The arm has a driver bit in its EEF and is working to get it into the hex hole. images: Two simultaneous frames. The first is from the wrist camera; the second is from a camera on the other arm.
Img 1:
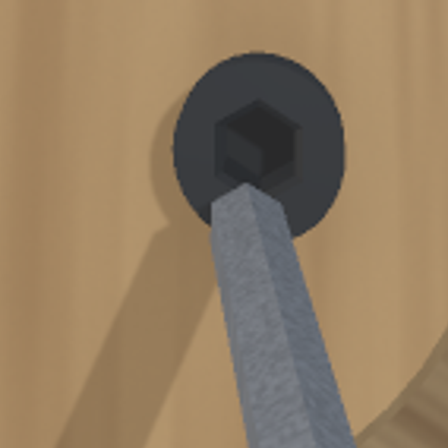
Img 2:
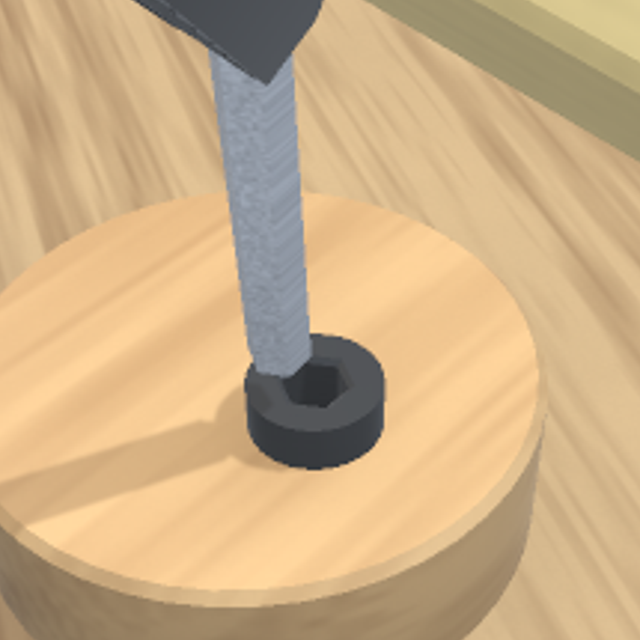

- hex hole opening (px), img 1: x=258, y=152
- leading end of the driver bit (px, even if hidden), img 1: x=245, y=221
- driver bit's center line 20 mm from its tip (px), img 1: x=273, y=334
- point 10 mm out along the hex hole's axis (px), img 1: x=254, y=173
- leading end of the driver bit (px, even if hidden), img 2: x=279, y=353
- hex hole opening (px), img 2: x=314, y=380
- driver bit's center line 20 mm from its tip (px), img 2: x=269, y=246
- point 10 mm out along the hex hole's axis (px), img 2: x=312, y=317
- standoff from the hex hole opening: 7 mm
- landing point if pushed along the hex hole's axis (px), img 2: x=282, y=398
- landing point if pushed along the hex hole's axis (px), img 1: x=248, y=203
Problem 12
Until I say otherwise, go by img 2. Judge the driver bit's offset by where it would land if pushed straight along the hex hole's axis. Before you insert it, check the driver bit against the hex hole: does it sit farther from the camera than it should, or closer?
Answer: Closer
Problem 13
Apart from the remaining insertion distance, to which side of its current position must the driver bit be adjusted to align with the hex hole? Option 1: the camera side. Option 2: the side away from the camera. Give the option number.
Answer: 2
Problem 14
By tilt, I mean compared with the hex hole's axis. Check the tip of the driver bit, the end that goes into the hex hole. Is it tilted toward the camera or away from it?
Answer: Away from it
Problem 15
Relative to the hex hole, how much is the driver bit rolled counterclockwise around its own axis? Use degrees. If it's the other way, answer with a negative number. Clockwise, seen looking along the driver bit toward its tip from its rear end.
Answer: 0
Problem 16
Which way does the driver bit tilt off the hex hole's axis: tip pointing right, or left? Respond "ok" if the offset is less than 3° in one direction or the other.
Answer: ok
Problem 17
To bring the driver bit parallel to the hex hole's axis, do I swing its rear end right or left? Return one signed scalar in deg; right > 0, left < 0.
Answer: 1
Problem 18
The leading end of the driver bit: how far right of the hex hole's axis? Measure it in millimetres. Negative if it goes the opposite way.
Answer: -4
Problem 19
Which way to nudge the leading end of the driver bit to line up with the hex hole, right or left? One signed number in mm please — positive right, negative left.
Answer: 4
